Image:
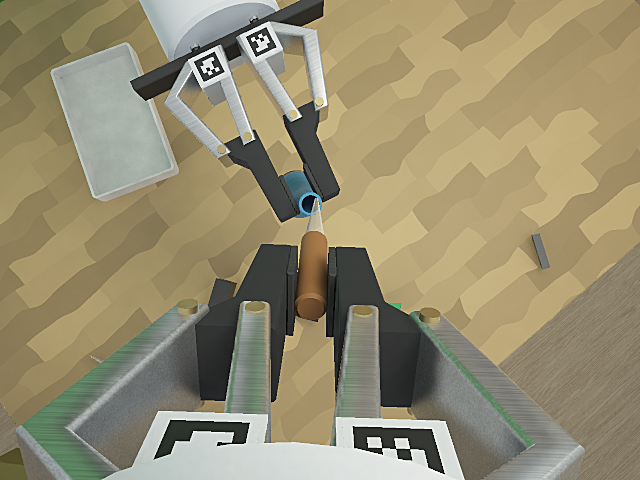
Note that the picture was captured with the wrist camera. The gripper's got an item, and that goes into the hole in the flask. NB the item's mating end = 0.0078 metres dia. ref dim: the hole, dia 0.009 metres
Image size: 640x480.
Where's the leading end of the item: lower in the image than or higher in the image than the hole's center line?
higher
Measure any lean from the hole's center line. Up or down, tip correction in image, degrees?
Down 18°
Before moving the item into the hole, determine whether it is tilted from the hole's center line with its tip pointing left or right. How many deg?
right, 7°
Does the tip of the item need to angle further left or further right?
Further left
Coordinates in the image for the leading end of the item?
x=316, y=199
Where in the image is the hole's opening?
x=310, y=204
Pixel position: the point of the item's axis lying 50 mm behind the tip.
x=313, y=253
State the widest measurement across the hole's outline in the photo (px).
18 px
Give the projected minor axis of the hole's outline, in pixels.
18 px
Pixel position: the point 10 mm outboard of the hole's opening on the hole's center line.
x=312, y=205
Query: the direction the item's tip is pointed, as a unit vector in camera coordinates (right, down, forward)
[0.01, -0.46, 0.89]
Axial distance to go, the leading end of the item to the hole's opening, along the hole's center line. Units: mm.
Can't tell exactly from nearly end-on: about 18 to 42 mm. A look from the side would settle it.
